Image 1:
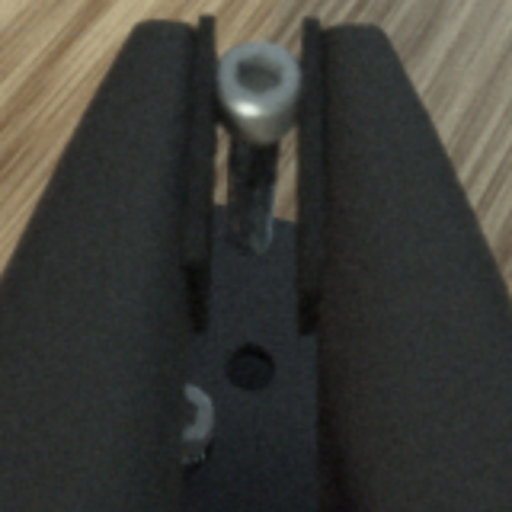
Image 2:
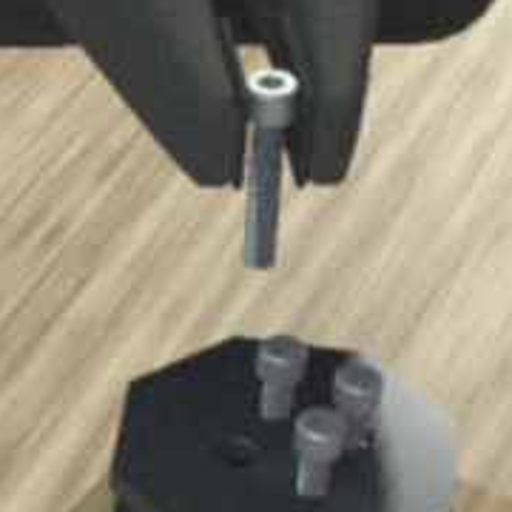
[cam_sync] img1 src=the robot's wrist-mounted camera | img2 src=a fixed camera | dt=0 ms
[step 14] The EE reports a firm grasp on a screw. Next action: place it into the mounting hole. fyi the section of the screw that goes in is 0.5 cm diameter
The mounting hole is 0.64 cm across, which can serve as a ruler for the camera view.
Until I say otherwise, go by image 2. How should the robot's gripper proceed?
It's lined up and straight, so guide it straight in.
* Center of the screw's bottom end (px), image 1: [247, 238]
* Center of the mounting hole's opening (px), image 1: [249, 367]
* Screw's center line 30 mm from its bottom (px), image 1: [258, 74]
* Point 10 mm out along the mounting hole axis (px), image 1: [249, 338]
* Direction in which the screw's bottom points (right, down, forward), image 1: [-0.03, 0.55, 0.83]
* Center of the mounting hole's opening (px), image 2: [237, 452]
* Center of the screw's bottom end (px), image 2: [259, 262]
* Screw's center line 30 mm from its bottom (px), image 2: [271, 83]
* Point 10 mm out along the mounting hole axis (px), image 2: [242, 403]
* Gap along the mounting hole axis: 36.8 mm
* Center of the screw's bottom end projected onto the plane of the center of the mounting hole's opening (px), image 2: [239, 452]
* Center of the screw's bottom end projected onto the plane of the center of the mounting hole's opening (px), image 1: [246, 367]
